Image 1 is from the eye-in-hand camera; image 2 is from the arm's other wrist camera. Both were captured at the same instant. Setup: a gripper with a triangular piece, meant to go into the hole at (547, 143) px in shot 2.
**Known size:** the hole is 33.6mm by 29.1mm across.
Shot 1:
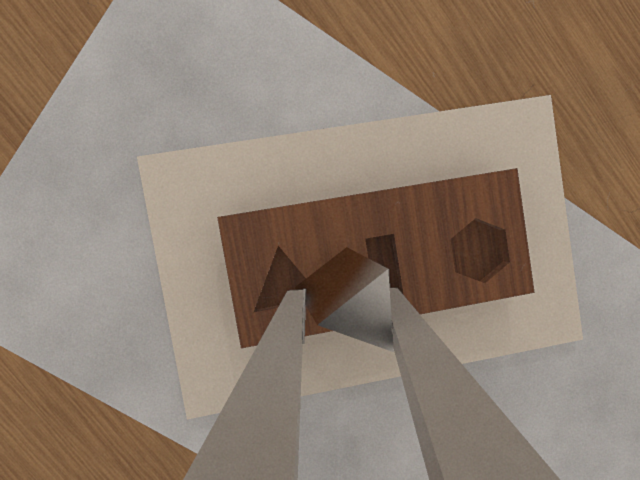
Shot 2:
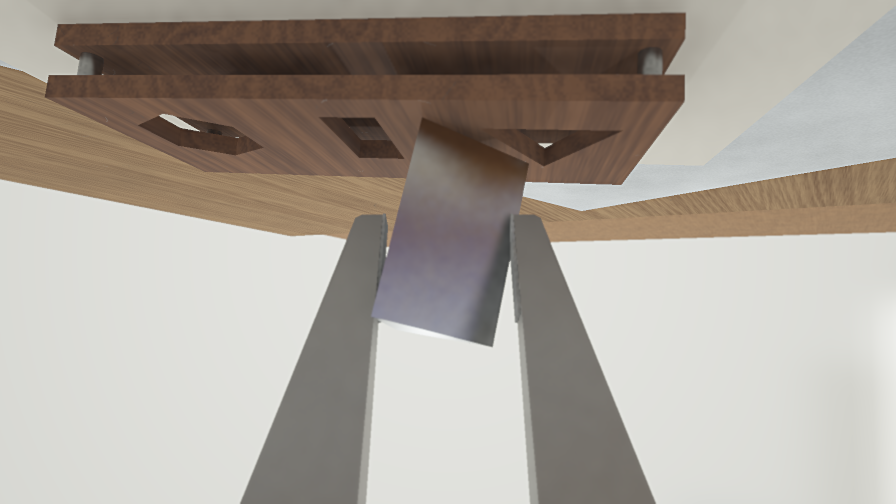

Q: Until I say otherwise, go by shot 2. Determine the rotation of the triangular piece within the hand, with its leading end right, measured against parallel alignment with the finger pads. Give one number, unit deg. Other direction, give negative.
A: 12.5
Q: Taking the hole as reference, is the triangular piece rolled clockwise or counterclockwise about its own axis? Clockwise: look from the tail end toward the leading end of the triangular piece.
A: Clockwise
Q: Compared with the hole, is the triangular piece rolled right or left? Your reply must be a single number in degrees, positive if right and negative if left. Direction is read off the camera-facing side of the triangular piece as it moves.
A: 32.9
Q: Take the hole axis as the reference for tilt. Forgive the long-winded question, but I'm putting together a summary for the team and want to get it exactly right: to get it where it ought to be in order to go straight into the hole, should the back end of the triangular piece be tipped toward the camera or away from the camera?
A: Away
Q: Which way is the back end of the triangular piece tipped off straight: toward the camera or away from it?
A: The back end is tipped toward the camera.
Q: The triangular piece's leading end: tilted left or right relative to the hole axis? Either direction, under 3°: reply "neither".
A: Right
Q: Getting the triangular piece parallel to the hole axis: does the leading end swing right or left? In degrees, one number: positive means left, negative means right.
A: 7.8
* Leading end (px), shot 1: (331, 281)
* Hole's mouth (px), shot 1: (285, 285)
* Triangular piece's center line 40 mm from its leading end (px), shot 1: (360, 309)
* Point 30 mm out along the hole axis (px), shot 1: (283, 298)
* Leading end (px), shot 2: (462, 152)
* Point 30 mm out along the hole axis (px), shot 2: (541, 259)
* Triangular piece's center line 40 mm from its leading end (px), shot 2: (427, 301)
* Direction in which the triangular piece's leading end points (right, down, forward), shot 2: [0.22, -0.95, 0.22]
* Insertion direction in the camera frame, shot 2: [0.07, -0.99, 0.12]
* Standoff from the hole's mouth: 3.1 mm
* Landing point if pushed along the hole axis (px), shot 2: (462, 140)
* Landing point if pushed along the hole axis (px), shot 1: (330, 280)
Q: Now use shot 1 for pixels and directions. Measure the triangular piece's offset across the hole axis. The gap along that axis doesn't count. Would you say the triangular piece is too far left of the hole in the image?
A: No
